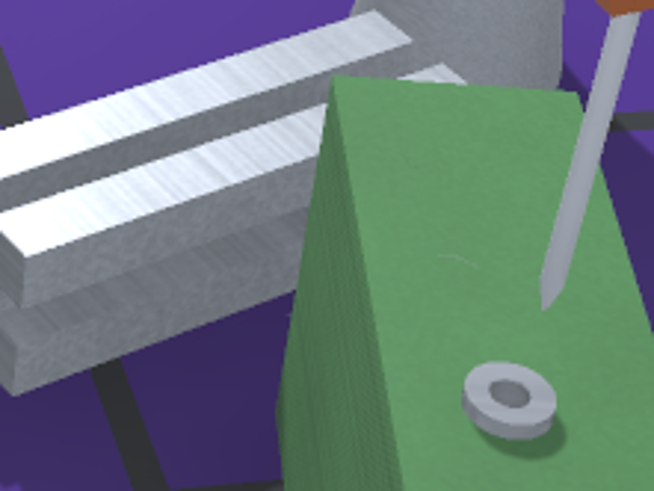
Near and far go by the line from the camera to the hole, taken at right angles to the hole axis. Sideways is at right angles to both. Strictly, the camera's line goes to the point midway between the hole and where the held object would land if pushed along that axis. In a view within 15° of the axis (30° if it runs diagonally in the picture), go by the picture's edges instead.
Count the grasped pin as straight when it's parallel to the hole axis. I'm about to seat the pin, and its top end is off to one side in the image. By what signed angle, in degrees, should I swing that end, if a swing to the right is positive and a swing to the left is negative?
-2°
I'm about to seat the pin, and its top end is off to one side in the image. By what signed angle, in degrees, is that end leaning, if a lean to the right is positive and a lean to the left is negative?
2°
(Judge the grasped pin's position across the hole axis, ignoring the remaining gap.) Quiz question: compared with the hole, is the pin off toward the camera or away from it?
Away from it
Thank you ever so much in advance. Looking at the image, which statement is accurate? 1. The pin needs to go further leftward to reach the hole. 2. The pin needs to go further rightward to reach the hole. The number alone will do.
1
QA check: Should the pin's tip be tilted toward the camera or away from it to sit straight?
The tip should be tilted 2° toward the camera.
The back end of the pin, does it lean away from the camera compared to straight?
No
